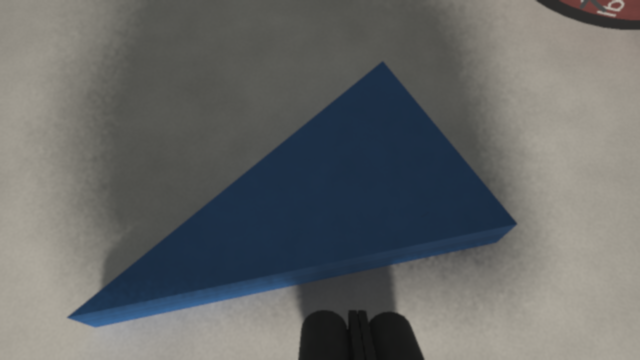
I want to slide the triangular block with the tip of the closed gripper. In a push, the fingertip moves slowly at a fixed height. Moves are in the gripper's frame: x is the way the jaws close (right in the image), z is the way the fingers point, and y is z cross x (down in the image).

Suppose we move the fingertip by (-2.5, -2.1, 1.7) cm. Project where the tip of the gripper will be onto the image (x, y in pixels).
(259, 228)

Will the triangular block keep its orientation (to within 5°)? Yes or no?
No
